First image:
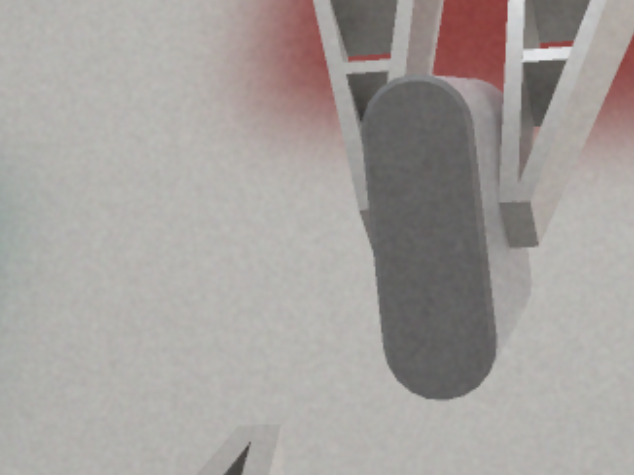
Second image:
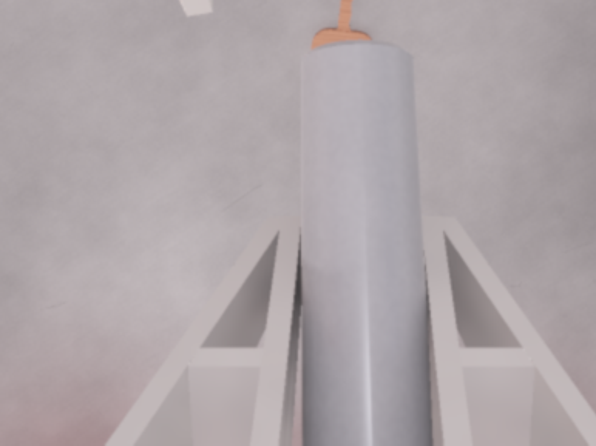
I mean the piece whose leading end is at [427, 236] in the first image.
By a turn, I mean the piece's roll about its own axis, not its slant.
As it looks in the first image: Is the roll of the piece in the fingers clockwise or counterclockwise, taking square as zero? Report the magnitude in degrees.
Counterclockwise, 3 degrees
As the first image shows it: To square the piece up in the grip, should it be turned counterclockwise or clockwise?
Clockwise
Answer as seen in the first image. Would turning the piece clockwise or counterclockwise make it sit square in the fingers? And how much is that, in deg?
Clockwise, 3 degrees
